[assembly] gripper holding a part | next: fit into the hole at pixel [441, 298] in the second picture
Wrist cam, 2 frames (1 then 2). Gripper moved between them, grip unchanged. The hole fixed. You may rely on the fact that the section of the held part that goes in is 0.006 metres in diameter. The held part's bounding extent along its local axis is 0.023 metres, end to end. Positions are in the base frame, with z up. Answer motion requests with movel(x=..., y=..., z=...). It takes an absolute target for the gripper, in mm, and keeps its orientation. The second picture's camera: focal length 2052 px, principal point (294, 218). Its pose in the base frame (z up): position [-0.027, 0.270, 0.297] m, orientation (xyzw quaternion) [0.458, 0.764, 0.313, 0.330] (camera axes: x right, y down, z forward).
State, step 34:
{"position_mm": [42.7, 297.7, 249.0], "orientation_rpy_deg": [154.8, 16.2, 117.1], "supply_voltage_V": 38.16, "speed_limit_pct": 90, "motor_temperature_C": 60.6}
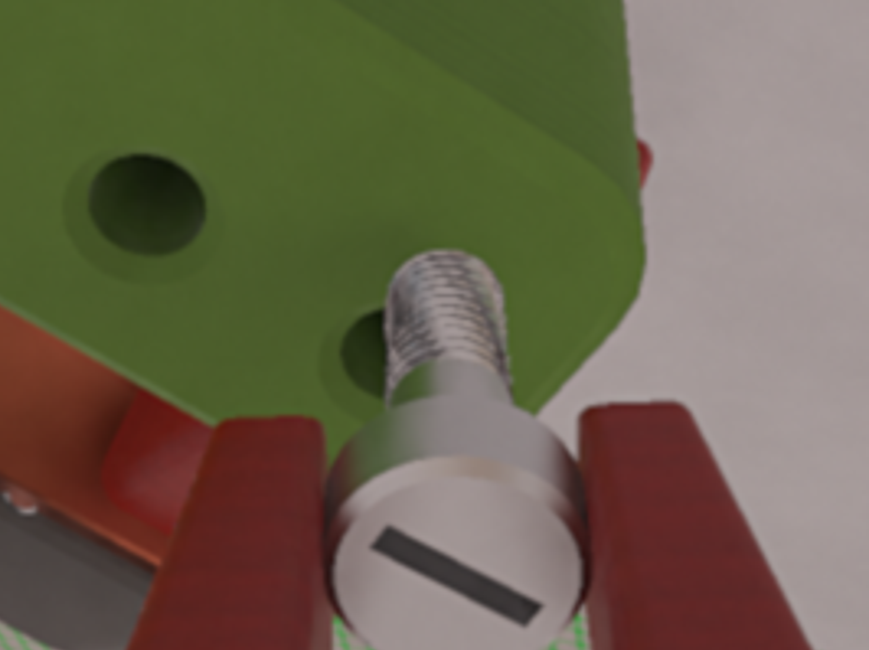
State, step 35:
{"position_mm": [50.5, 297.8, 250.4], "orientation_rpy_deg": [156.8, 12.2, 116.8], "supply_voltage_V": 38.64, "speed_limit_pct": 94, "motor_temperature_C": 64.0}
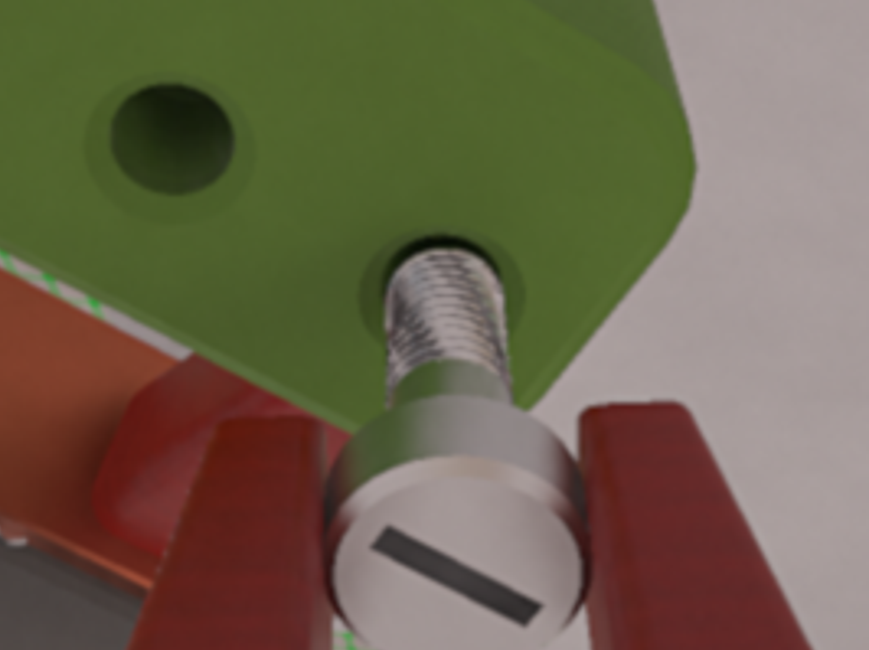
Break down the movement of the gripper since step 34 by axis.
[7.8, 0.1, 1.4]
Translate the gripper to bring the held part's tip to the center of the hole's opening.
movel(x=53.3, y=298.6, z=248.5)
